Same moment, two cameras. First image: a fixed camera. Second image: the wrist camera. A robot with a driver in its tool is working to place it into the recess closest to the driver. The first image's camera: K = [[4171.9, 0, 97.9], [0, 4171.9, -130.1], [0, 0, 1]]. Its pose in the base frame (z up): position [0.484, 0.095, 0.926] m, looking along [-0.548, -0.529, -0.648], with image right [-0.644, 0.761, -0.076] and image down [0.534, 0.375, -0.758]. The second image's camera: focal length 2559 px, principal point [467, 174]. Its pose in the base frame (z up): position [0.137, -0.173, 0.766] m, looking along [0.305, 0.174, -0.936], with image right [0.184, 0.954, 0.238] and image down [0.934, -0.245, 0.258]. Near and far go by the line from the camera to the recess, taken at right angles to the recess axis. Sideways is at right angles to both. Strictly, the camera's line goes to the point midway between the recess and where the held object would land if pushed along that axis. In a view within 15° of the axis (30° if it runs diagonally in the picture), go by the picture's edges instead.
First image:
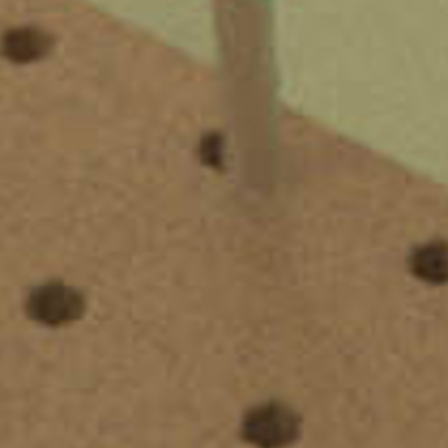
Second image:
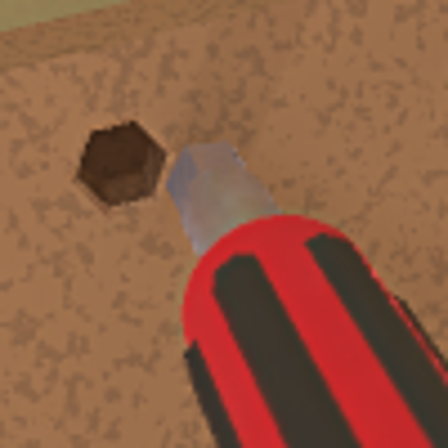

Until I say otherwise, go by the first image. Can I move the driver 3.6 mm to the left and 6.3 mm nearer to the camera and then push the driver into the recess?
No. That move goes the wrong way. Twist the driver 9 deg anticlockwise, as seen from its tail end. Move the driver 3.6 mm to the left and 6.3 mm further from the camera. Then guide it straight in.
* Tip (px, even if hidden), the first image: [254, 166]
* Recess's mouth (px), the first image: [225, 147]
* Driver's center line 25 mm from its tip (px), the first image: [244, 22]
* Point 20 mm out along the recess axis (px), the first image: [216, 32]
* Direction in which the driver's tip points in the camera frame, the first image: [0.08, 0.76, 0.65]
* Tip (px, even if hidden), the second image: [208, 178]
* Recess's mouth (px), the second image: [122, 166]
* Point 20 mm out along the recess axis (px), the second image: [150, 230]
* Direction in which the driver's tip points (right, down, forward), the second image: [-0.24, -0.26, 0.94]
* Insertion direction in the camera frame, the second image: [-0.24, -0.26, 0.94]
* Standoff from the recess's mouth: 2.2 mm
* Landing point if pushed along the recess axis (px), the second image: [204, 171]
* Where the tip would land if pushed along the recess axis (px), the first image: [255, 179]
